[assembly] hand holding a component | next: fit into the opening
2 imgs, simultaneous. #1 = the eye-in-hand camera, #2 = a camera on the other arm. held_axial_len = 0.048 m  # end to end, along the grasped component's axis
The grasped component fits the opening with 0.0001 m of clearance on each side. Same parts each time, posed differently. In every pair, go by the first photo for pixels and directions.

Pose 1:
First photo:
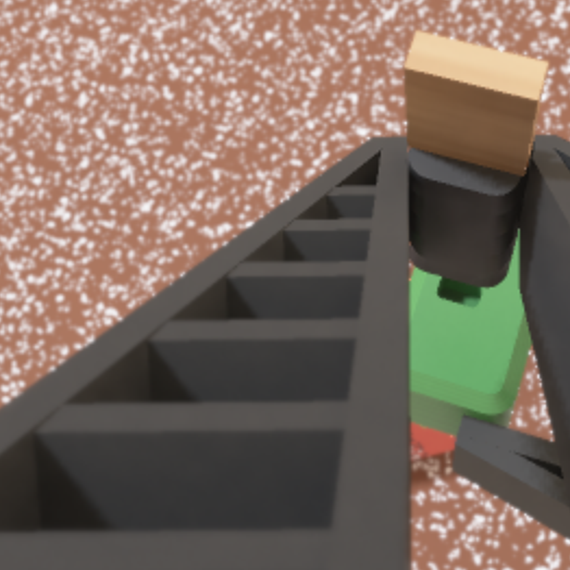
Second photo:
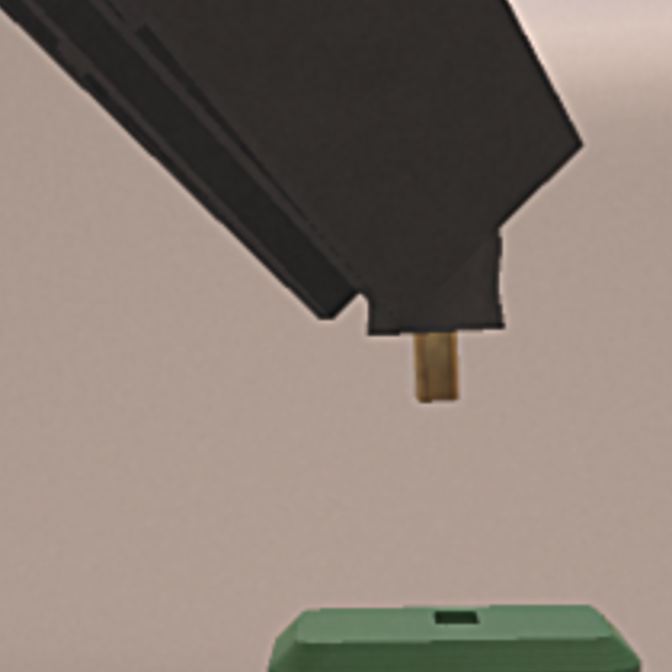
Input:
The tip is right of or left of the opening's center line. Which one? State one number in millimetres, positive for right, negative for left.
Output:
0.0
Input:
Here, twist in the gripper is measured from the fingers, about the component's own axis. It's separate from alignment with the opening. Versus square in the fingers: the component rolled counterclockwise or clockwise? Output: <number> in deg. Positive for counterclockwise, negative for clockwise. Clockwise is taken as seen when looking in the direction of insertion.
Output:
-17
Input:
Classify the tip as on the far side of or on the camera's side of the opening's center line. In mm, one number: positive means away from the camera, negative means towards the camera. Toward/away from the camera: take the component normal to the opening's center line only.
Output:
-1.4
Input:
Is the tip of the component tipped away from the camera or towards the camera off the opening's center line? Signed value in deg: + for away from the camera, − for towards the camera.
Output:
2
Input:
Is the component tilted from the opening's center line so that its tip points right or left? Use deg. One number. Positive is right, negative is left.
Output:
0
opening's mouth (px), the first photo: x=459, y=291
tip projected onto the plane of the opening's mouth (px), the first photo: x=458, y=300
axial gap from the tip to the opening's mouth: 16.8 mm

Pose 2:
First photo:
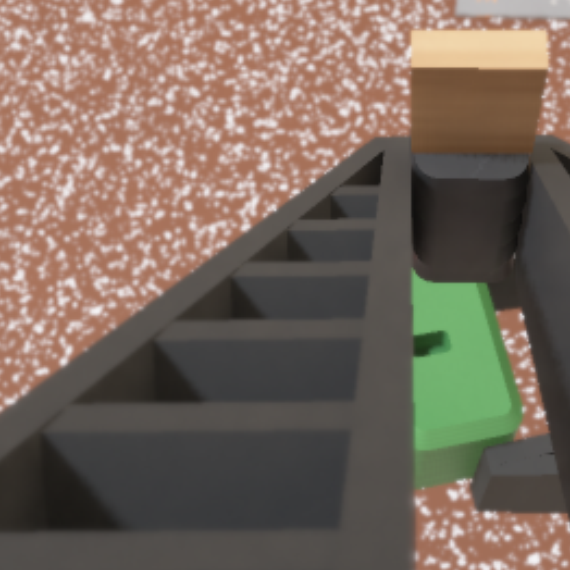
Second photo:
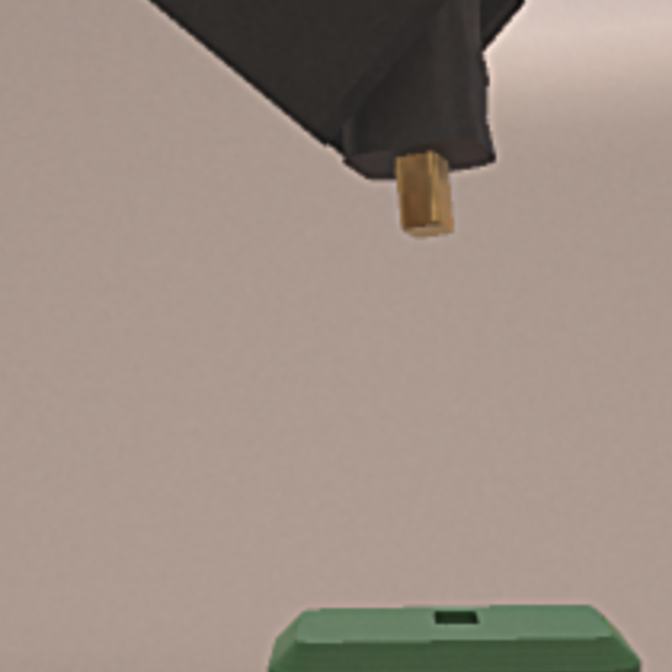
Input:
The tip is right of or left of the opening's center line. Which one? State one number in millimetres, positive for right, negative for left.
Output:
1.4
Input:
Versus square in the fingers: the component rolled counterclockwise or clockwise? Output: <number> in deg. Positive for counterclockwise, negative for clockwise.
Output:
-1
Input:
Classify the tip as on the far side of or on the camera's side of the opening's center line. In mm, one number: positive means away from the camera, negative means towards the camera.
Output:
-1.4
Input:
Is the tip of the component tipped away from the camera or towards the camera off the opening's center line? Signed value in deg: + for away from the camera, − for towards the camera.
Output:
7
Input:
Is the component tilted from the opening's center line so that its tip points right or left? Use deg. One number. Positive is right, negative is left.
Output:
3
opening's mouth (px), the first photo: x=430, y=343
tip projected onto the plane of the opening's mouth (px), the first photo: x=437, y=355
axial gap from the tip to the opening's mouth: 29.1 mm

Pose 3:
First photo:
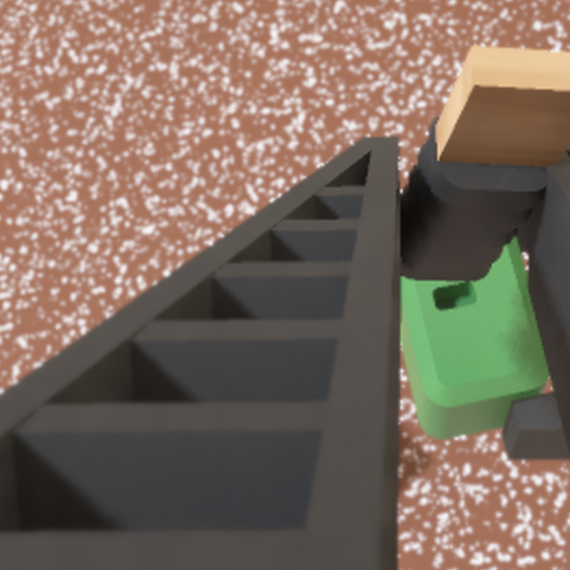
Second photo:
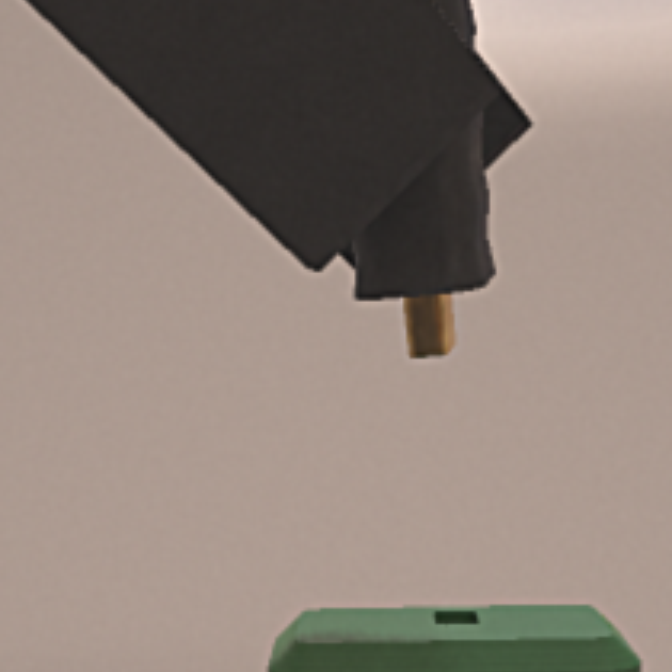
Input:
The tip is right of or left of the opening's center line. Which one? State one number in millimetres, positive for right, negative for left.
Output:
-3.4
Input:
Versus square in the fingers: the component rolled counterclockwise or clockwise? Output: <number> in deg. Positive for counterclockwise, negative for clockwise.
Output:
1
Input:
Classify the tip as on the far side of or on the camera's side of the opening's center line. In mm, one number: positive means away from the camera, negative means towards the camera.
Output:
-2.8
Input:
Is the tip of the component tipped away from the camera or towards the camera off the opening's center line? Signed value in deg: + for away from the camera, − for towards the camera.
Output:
2
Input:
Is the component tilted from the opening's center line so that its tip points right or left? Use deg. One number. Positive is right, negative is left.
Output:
-9
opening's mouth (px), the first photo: x=454, y=296
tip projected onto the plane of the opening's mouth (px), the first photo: x=427, y=312
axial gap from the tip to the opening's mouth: 20.4 mm
